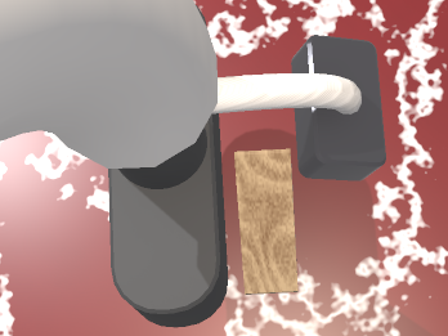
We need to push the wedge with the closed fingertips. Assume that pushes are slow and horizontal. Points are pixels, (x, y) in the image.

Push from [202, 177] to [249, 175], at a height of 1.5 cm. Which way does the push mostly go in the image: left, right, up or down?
right

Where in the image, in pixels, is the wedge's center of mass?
[266, 209]

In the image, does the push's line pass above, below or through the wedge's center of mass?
Above it

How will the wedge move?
It slides, and turns clockwise by about 10° (seen from above).
